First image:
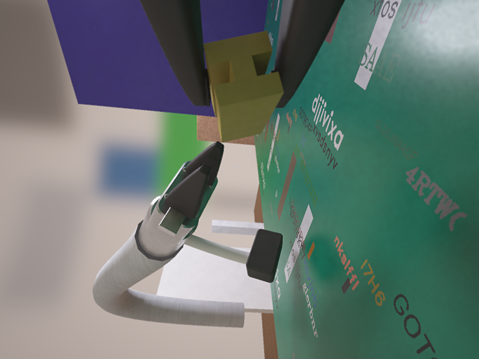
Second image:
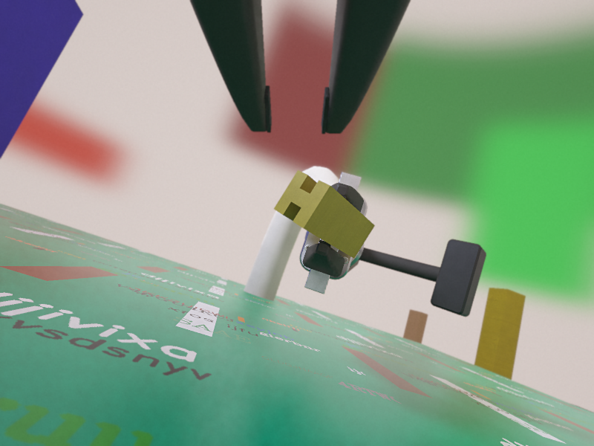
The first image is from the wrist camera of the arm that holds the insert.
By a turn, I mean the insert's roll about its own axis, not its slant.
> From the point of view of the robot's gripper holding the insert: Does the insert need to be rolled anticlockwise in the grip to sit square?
no
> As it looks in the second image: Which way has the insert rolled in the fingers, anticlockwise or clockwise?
clockwise
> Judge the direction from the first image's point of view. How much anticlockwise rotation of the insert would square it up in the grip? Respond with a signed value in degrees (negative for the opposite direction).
-15.4
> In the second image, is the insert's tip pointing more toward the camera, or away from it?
toward
